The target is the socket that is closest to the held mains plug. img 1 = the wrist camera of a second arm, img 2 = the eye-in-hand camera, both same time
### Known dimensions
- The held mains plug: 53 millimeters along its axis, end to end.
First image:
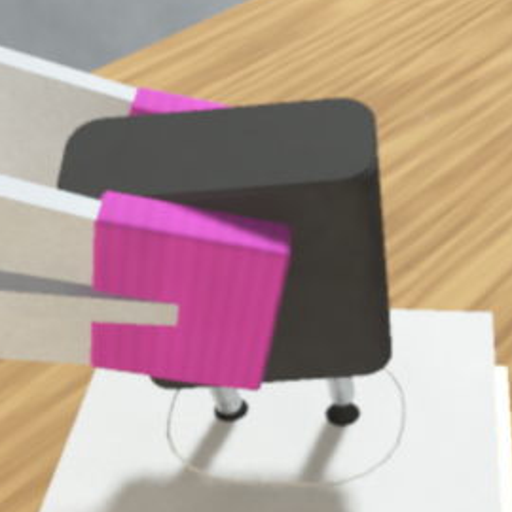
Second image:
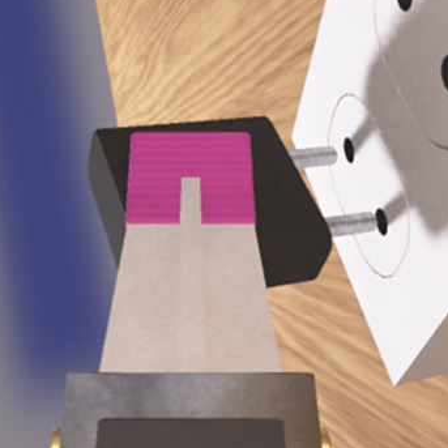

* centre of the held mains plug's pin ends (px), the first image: (285,399)
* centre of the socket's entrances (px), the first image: (286,411)
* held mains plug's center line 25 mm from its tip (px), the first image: (259,303)
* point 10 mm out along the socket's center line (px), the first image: (281,368)
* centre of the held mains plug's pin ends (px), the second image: (352,187)
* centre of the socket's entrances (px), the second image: (364,185)
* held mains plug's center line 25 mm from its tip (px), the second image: (246,199)
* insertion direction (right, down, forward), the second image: [0.97, -0.18, 0.18]
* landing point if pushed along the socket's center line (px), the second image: (364,184)
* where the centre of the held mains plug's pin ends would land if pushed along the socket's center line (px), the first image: (287,411)
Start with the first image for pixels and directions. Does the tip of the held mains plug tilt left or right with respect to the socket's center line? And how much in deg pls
5° right
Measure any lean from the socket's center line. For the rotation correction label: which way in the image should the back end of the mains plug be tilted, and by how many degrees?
Right, 5°
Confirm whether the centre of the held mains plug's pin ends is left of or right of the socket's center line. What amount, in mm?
0 mm
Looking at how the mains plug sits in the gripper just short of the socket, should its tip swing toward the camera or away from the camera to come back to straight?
Its tip should swing 10° toward the camera.
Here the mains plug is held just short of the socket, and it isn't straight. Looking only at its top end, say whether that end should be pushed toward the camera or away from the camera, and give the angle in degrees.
Away from the camera, 10°
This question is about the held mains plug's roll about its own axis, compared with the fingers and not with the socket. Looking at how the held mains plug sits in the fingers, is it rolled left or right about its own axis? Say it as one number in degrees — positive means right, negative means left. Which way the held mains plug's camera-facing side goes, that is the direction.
-1
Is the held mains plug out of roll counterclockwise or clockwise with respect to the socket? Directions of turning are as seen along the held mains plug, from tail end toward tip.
counterclockwise
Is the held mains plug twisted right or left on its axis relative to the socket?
right
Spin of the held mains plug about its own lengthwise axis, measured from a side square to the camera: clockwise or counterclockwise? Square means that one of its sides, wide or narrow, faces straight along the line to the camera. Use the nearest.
clockwise
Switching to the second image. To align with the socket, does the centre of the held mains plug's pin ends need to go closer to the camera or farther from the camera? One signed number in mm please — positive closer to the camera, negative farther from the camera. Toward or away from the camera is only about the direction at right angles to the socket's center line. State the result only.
0
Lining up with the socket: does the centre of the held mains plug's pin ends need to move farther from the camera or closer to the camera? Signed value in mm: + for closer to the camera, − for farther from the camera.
0
